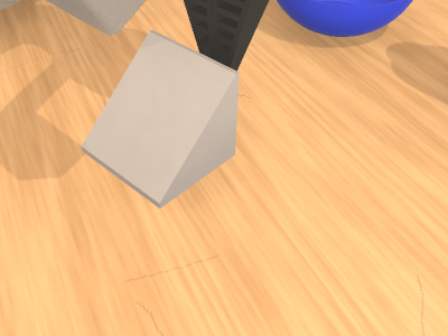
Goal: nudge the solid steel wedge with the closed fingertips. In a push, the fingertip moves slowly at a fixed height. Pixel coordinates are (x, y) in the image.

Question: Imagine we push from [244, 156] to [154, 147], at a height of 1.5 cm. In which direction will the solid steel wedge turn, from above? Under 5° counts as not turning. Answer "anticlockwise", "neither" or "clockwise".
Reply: clockwise

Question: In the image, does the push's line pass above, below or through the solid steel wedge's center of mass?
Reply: Below it

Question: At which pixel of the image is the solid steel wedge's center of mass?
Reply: [168, 119]

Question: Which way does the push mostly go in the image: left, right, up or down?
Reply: left
